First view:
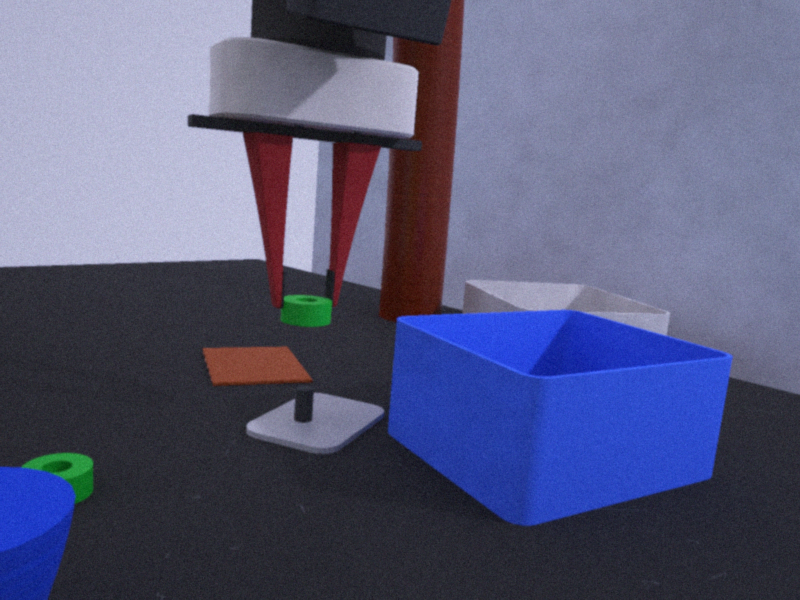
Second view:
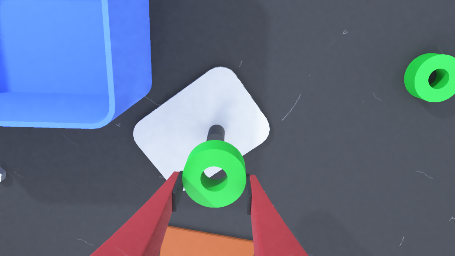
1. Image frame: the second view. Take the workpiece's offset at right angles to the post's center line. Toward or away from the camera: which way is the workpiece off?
Toward the camera

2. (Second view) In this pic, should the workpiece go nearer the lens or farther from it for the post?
Farther

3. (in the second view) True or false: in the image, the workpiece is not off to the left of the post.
True

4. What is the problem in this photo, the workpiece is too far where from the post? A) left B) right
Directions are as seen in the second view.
B
